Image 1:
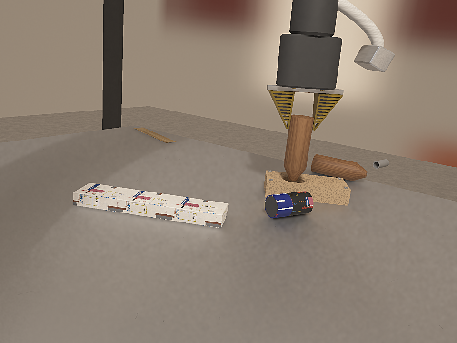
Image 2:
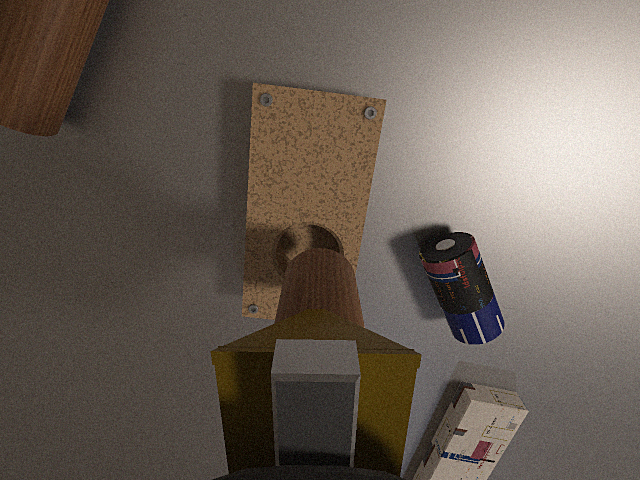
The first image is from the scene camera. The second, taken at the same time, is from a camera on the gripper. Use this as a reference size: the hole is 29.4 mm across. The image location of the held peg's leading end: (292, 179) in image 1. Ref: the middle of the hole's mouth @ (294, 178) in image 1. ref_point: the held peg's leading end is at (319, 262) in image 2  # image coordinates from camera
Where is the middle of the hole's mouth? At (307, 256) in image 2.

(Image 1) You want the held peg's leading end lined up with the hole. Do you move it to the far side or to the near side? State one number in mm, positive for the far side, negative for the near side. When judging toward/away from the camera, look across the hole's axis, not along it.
6

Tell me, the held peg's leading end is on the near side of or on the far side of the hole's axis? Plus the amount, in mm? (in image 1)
Near side, 6 mm
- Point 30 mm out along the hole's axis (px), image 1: (297, 156)
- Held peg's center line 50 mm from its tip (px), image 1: (298, 141)
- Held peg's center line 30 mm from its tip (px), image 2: (319, 296)
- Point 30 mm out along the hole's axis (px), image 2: (305, 289)
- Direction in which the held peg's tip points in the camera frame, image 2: [0.02, -0.36, 0.93]
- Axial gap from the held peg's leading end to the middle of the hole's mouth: 1 mm
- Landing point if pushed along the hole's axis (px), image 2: (319, 261)
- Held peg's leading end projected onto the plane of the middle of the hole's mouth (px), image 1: (292, 180)

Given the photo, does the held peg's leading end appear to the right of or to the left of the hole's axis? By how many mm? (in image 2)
Right, 6 mm

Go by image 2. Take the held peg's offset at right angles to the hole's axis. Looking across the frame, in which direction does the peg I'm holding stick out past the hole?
To the right.
